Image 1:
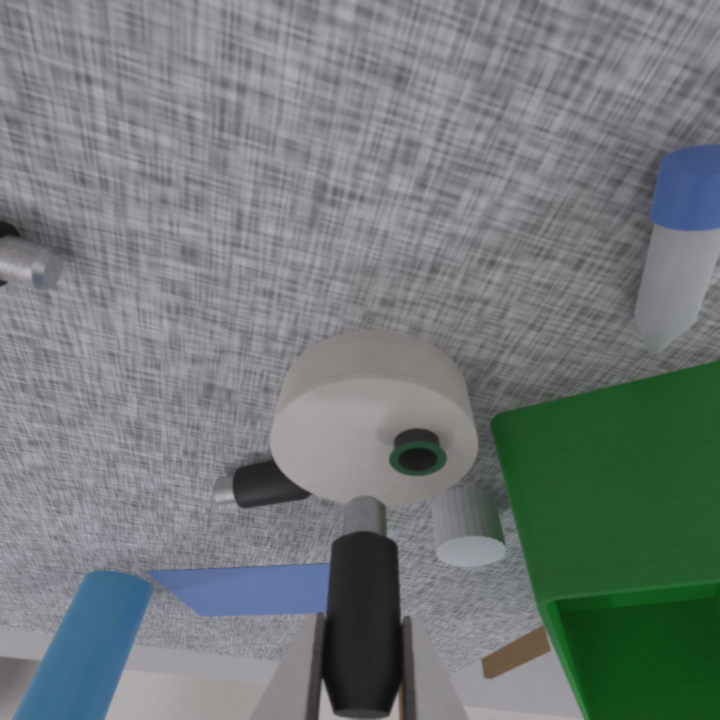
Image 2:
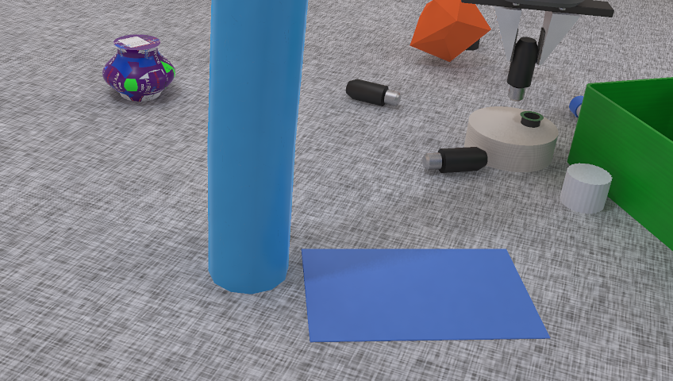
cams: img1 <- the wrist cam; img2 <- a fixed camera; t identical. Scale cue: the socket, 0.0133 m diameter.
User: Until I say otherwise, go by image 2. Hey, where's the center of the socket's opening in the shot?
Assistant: [531, 115]

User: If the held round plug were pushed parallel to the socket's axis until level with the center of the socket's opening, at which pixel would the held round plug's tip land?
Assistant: [511, 115]

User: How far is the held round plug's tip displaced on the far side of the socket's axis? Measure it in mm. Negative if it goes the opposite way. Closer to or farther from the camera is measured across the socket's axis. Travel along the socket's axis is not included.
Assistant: -6

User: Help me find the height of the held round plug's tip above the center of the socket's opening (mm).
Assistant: 15

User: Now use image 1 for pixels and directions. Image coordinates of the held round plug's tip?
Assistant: [365, 503]

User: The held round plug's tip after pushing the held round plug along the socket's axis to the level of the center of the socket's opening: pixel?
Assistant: [366, 463]

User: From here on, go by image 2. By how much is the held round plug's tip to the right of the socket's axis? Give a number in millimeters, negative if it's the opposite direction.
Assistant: -16

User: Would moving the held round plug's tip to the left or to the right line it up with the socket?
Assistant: right

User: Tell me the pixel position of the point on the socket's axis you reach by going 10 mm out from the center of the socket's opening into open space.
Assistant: [534, 104]

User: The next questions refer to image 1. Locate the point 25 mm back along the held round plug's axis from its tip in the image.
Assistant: [363, 589]

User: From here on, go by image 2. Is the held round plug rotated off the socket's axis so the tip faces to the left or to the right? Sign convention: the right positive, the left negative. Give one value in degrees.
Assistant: -0.6

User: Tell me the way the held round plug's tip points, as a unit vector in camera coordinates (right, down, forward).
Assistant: [-0.08, 0.85, 0.52]

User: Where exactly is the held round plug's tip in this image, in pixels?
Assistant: [515, 99]

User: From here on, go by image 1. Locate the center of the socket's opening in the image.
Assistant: [417, 459]

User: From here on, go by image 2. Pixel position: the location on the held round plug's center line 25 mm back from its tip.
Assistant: [521, 70]

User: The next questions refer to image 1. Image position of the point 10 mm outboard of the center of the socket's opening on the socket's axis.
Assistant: [419, 486]

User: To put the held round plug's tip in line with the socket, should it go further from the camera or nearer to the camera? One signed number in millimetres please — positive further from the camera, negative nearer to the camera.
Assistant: -2
